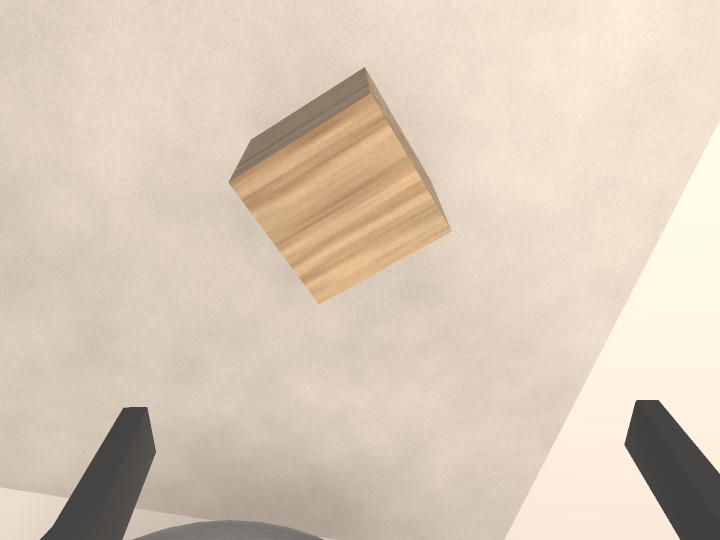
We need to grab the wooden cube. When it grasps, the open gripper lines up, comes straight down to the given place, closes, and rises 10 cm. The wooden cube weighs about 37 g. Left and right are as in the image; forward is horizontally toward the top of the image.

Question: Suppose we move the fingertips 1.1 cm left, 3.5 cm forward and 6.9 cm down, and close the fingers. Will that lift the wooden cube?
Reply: Yes
